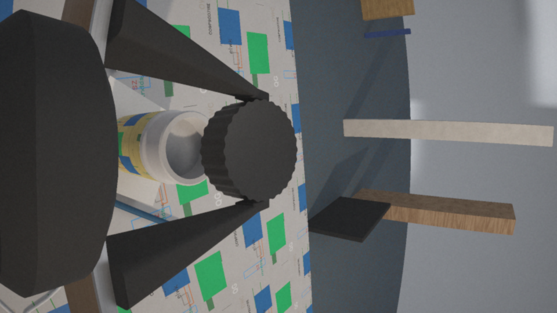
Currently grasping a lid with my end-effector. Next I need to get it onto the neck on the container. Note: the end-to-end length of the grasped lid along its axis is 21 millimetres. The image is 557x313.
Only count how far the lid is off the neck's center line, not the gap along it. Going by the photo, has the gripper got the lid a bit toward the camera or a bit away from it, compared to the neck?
A bit away from the camera, 7.1 mm.
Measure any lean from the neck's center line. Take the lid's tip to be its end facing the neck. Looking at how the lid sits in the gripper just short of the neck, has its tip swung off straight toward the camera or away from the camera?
Its tip has swung 5° away from the camera.
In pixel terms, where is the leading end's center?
(239, 150)
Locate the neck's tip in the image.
(192, 148)
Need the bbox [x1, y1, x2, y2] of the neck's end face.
[160, 112, 219, 184]
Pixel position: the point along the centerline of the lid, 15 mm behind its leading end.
(257, 150)
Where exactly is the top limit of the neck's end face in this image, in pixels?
(195, 112)
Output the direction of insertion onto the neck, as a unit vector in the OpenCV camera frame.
[-0.79, -0.06, 0.61]
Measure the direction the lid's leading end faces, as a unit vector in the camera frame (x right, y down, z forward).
[-0.74, -0.01, 0.67]
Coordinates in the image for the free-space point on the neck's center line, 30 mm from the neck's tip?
(222, 150)
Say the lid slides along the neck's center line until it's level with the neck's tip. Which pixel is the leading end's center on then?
(200, 147)
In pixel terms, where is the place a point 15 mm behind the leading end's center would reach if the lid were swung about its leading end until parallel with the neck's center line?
(259, 151)
